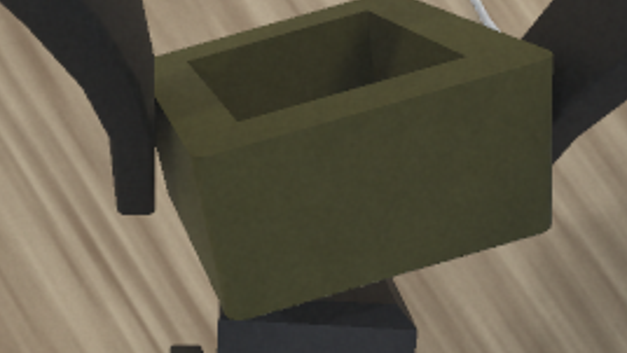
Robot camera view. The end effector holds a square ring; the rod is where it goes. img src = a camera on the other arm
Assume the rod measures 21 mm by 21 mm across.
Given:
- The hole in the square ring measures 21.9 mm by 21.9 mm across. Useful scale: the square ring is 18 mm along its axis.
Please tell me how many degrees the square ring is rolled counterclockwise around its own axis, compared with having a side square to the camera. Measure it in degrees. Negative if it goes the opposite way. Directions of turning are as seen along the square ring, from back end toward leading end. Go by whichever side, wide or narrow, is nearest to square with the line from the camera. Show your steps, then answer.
Across its leading end, its midline runs from [192, 246] to [468, 166]
Square to the camera, that would run from [189, 225] to [485, 185]
So it's rolled about 18° counterclockwise
Final answer: 18

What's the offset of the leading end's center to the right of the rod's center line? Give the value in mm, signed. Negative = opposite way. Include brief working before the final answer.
Leading end at [330, 206], rod at [309, 270]
Gap along the axis ≈ 8.5 mm
Pushed straight on, it lands at [324, 275]
Its miss has a component of 16.1 px right
Scale that way ≈ 8.72 px/mm
Offset = 16.1 / 8.72 = 1.8 mm
Final answer: 1.8

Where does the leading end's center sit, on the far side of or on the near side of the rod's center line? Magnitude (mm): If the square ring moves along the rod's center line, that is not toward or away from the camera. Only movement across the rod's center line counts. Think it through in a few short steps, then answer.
Leading end at [330, 206], rod at [309, 270]
Gap along the axis ≈ 8.5 mm
Pushed straight on, it lands at [324, 275]
Its miss has a component of 4.0 px to the near side
Scale that way ≈ 3.2 px/mm
Offset = 4.0 / 3.2 = 1.2 mm
Final answer: Near side, 1.2 mm

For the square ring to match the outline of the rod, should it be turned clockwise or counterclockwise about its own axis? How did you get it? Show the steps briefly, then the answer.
Across its leading end, its midline runs from [192, 246] to [468, 166]
Matched to the rod, that would run from [189, 229] to [483, 182]
So it's rolled about 15° counterclockwise
Final answer: Clockwise

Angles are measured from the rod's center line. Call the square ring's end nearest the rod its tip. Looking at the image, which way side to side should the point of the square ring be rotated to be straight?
Left

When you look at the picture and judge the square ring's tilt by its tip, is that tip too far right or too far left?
The tip is too far right.

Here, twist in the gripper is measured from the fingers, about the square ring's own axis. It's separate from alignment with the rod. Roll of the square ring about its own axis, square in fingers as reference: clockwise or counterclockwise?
Counterclockwise

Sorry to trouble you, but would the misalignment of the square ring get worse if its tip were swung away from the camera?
Yes

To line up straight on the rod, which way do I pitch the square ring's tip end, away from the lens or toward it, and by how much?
Toward the lens, 12°
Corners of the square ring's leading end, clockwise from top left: [165, 189], [402, 121], [559, 230], [230, 326]
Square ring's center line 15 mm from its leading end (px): [313, 83]
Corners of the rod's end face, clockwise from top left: [236, 242], [370, 247], [396, 304], [237, 295]
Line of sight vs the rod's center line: 68°
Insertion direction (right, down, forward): [0.00, 0.95, 0.32]
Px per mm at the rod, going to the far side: 3.2
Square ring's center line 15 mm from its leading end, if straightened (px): [342, 74]
